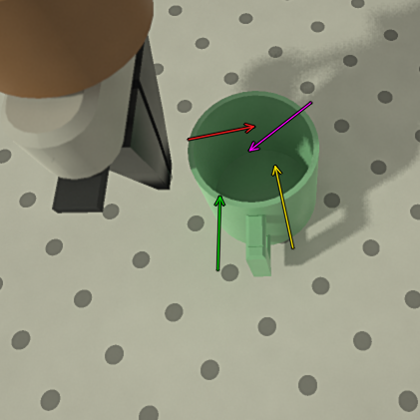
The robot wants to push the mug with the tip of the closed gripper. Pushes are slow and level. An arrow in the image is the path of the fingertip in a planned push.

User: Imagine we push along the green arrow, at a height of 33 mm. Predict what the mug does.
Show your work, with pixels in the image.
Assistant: The push goes from (217, 270) to (220, 196).
In the image, it goes mostly up.
The center of mass is at (260, 184).
The push's line passes left of the center of mass.
Pushing up, left of the center of mass, turns it clockwise.
Answer: It slides, and turns clockwise by about 30° (seen from above).
